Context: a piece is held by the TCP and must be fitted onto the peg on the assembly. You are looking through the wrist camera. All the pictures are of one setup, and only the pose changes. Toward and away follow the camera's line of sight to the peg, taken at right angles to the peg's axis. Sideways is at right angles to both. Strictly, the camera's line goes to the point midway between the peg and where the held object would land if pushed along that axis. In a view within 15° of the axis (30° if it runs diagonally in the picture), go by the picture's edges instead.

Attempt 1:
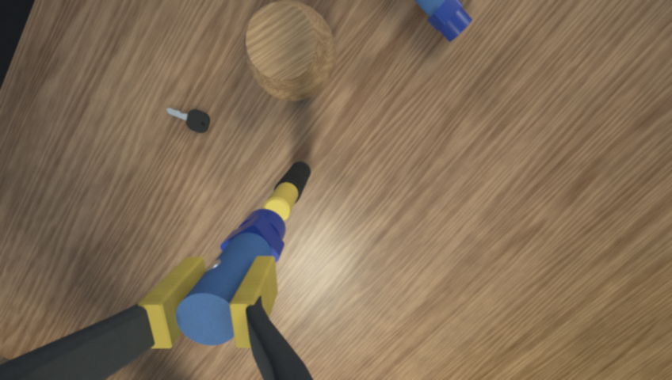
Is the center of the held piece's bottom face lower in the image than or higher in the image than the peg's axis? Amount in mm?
0 mm
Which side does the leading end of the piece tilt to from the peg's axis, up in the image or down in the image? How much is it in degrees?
0°
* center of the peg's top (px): [276, 210]
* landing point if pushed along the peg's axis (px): [276, 210]
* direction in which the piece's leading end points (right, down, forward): [0.02, -0.28, 0.96]

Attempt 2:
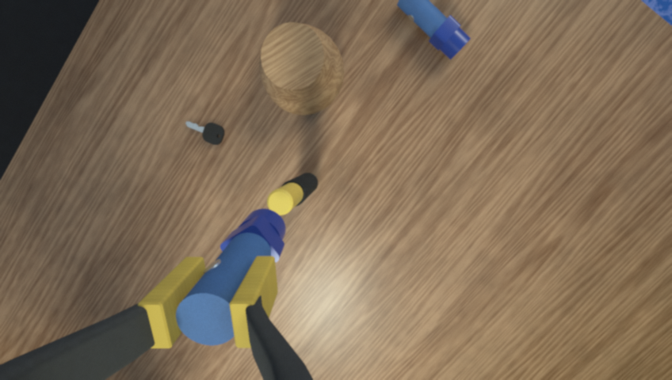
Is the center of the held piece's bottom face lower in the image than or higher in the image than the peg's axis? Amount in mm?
9 mm lower
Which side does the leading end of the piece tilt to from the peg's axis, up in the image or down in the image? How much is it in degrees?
8° up
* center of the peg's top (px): [279, 202]
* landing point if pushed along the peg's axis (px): [279, 215]
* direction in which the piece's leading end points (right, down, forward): [0.02, -0.28, 0.96]

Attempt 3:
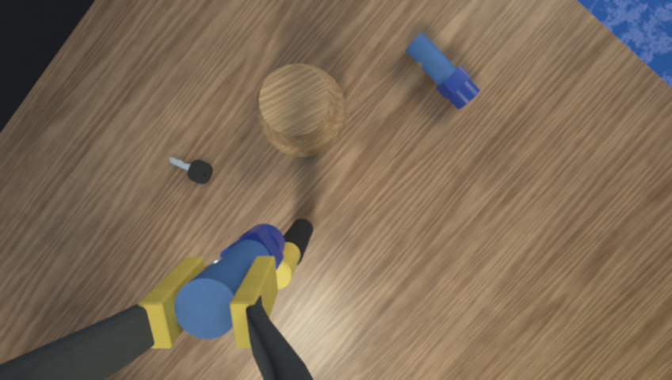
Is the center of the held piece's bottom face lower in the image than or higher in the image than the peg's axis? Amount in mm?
19 mm higher
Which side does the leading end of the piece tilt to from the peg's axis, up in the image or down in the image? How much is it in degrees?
1° up
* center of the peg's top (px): [275, 275]
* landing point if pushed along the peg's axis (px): [264, 243]
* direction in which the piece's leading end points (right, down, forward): [0.01, -0.10, 1.00]

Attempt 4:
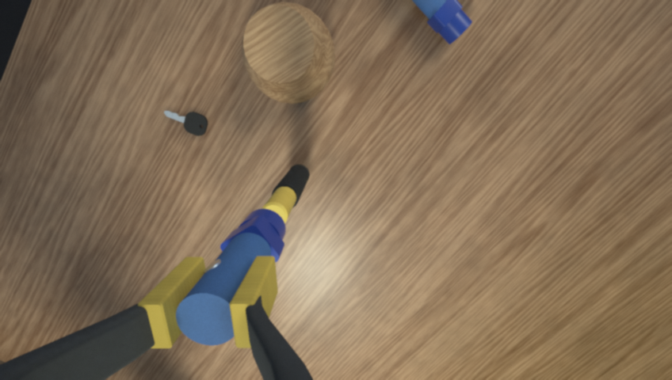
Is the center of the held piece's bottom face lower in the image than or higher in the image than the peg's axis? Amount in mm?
2 mm higher
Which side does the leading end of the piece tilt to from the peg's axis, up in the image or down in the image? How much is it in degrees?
0°
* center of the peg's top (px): [273, 215]
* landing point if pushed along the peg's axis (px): [274, 212]
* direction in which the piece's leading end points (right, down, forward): [0.02, -0.28, 0.96]

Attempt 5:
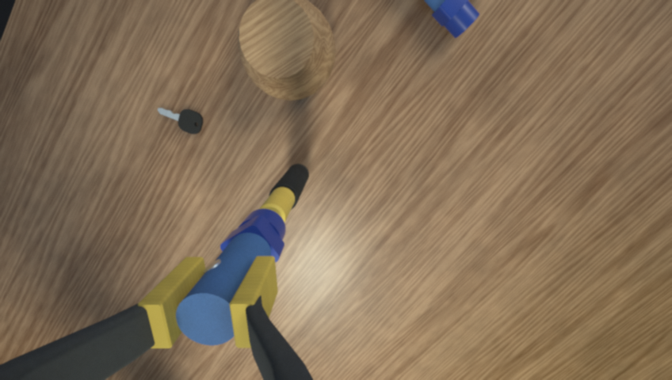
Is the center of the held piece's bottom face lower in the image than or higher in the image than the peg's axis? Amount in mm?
0 mm
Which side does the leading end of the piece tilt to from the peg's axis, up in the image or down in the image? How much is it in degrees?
0°
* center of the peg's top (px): [270, 218]
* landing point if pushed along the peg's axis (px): [270, 218]
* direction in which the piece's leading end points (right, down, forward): [0.02, -0.28, 0.96]

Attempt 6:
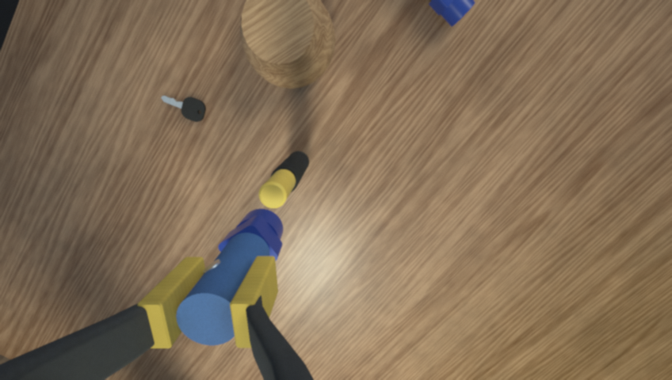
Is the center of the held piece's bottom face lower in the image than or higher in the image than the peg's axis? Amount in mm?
12 mm lower
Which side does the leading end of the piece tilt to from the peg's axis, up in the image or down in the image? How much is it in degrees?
0°
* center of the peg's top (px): [272, 195]
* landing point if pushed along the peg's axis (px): [272, 212]
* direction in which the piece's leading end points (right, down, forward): [-0.01, -0.28, 0.96]

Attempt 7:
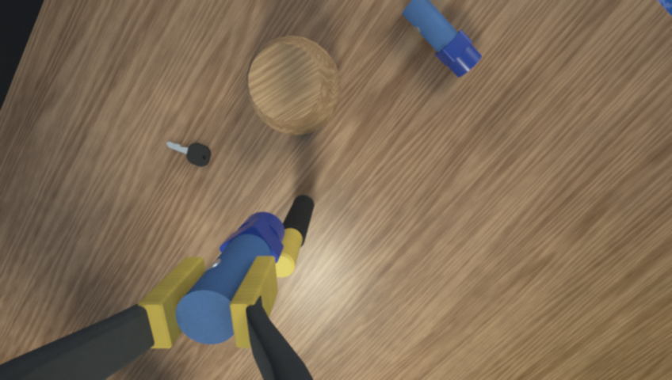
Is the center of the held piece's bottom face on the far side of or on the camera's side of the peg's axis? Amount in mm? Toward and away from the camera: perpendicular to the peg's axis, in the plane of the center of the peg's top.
24 mm to the camera's side
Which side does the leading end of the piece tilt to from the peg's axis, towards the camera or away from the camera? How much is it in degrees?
2° away
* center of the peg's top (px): [280, 266]
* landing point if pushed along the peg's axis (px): [268, 223]
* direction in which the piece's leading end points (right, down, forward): [0.01, -0.24, 0.97]

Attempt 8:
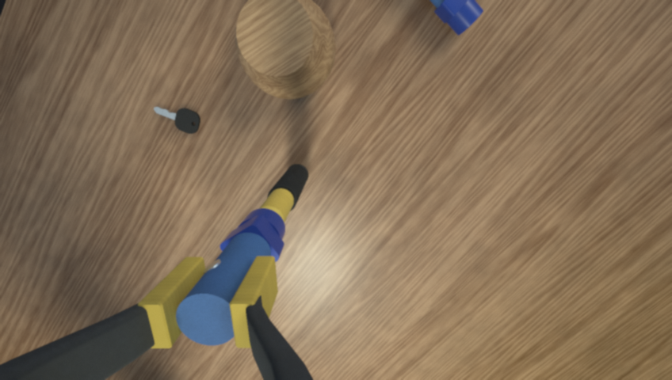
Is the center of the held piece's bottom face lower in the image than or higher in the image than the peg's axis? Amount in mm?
0 mm
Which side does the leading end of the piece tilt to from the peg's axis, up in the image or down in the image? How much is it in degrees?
0°
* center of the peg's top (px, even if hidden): [268, 221]
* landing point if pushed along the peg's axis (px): [268, 221]
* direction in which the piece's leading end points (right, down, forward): [0.01, -0.29, 0.96]
